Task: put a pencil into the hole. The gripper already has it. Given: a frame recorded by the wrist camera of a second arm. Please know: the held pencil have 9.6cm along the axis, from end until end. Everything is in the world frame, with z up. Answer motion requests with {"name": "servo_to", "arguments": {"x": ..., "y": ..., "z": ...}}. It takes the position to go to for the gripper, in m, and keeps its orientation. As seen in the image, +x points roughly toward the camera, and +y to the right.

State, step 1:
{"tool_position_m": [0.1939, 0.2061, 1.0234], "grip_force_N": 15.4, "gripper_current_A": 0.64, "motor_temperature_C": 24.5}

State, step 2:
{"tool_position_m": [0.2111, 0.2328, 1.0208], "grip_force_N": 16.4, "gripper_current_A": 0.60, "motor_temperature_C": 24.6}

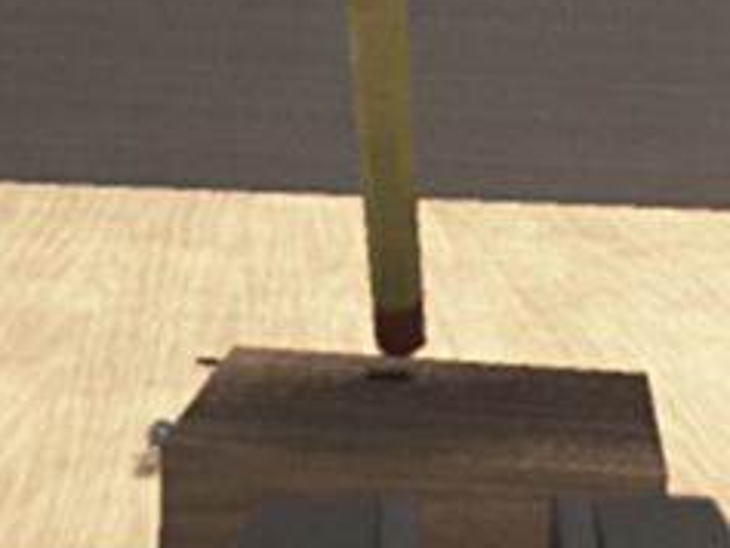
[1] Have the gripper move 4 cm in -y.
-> {"name": "servo_to", "arguments": {"x": 0.2111, "y": 0.1928, "z": 1.0208}}
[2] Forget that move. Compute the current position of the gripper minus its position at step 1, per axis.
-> [0.0172, 0.0267, -0.0026]
